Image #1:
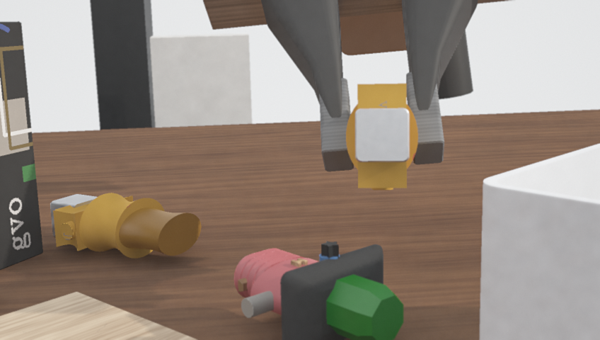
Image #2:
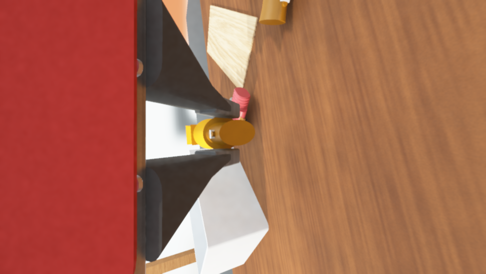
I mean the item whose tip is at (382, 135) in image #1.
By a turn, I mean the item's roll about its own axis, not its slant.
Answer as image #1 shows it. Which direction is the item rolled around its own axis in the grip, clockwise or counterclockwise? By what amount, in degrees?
4 degrees clockwise
